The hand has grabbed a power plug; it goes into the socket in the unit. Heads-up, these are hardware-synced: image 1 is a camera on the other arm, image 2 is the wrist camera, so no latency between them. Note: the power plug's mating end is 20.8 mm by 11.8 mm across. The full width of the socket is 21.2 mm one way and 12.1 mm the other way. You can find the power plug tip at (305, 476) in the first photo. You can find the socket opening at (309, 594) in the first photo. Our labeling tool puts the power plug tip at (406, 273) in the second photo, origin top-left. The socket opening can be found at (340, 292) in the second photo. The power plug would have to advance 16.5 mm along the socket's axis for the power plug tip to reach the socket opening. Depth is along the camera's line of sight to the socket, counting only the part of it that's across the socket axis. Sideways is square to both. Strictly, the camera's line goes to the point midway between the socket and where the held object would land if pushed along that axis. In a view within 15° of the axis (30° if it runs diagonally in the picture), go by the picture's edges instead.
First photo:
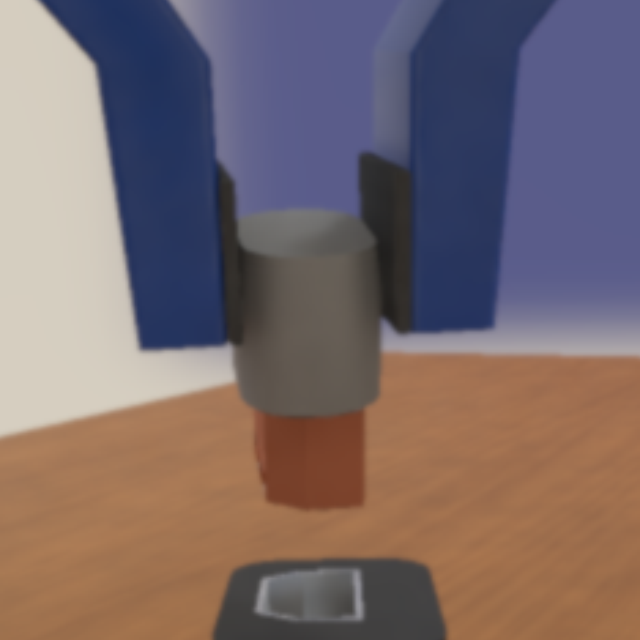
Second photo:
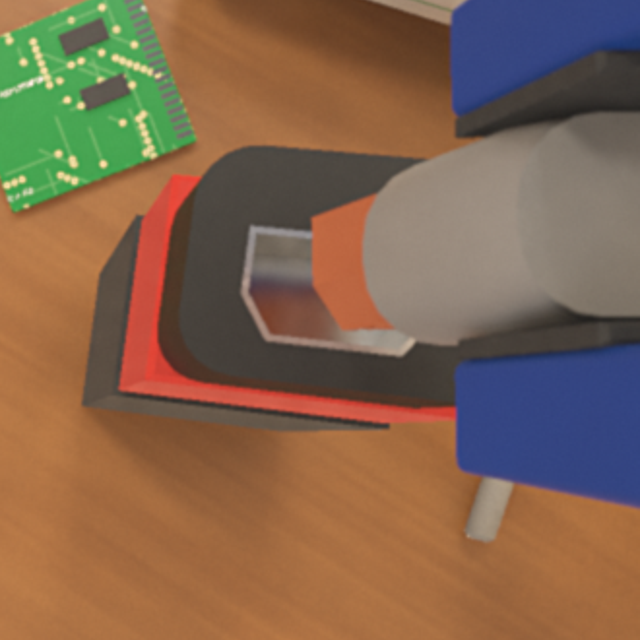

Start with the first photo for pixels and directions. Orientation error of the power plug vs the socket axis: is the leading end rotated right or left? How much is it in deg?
Left, 1°
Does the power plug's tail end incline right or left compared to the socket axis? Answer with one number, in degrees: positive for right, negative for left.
1
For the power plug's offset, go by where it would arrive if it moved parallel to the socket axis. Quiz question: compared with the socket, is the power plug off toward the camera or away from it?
Toward it
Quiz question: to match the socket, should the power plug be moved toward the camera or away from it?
Away from it
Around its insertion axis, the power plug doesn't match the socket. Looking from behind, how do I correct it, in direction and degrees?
Clockwise by 9°
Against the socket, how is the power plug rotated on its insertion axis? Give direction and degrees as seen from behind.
Anticlockwise 9°
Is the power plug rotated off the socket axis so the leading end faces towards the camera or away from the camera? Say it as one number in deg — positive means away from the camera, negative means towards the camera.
14
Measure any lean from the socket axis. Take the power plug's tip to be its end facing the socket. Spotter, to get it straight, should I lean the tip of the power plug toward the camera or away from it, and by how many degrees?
Toward the camera, 14°
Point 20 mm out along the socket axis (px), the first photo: (305, 446)
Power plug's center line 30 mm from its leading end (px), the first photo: (303, 244)
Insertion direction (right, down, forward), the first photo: [0.03, 0.97, 0.24]
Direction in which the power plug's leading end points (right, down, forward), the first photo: [0.01, 0.89, 0.46]
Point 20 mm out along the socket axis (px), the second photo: (402, 266)
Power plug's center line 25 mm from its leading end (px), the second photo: (595, 230)
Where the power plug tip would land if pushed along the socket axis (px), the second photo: (355, 294)
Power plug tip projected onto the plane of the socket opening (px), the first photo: (309, 597)
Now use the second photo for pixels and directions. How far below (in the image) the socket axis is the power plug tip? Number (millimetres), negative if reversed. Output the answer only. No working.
0.9
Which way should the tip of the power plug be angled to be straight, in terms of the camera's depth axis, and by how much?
Away from the camera, 12°
